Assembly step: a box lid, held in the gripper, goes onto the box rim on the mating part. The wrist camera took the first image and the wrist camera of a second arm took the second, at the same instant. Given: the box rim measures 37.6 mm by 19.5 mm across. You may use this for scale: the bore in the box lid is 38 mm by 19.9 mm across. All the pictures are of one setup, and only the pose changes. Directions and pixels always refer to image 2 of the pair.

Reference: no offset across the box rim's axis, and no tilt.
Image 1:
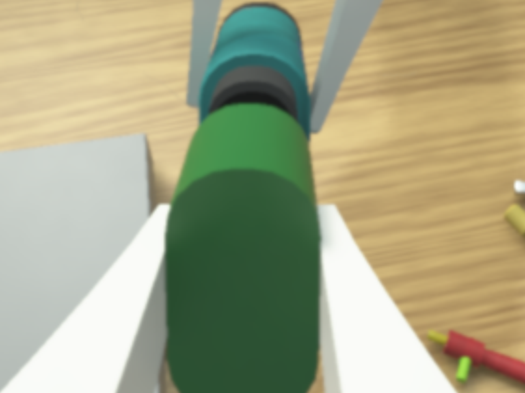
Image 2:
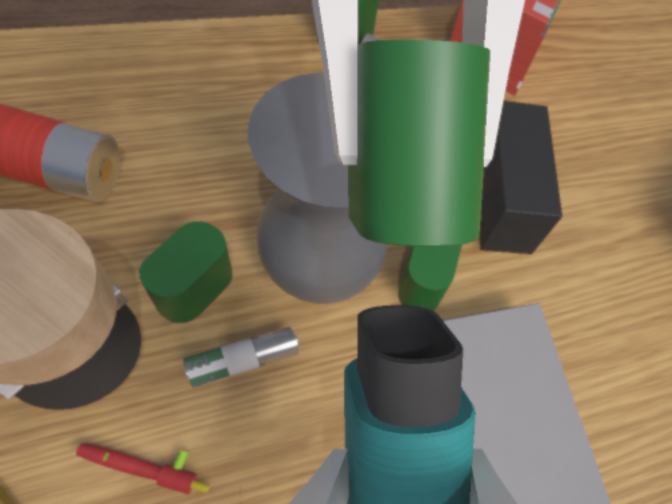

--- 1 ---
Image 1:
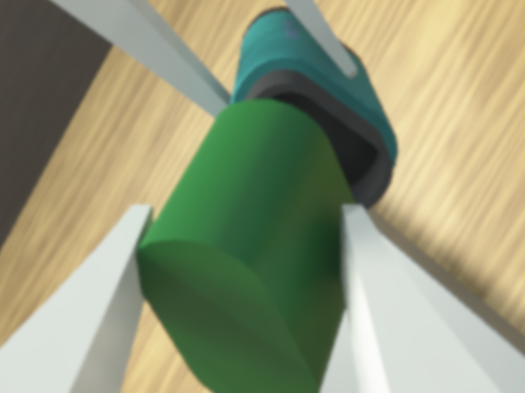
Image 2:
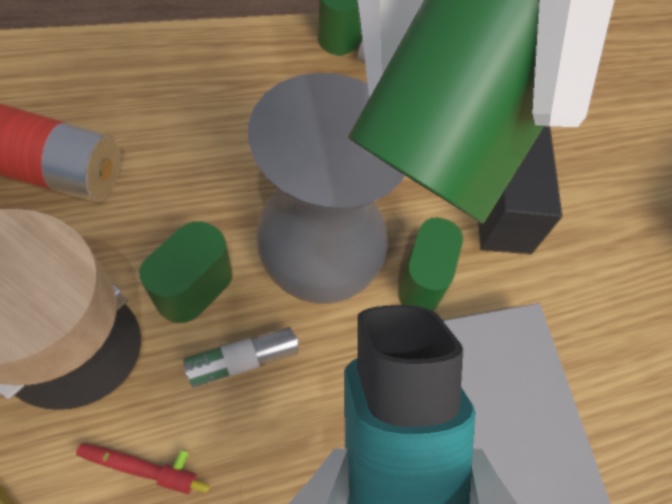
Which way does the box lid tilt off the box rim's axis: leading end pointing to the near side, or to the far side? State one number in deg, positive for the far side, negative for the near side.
-6
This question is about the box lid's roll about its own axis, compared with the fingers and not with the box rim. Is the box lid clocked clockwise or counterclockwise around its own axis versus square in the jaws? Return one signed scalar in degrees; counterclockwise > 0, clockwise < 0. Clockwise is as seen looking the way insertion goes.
22
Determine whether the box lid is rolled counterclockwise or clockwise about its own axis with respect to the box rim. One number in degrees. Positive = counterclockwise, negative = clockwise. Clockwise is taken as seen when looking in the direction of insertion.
-35
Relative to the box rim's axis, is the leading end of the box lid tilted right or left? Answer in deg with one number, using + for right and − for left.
-30
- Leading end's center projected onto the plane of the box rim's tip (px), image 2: (417,343)
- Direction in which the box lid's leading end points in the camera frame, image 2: [-0.52, 0.83, 0.18]
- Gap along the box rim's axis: 32.1 mm
